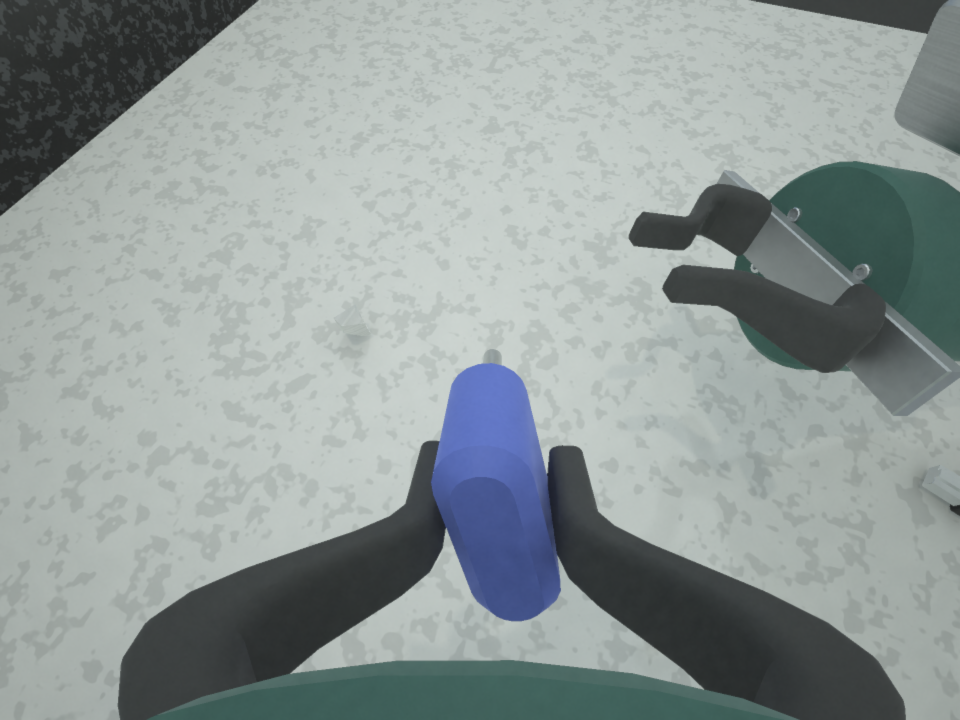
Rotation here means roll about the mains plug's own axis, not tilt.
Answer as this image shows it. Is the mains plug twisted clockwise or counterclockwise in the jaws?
counterclockwise
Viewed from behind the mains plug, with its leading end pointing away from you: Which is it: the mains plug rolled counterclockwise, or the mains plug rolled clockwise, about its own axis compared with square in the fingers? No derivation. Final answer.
counterclockwise
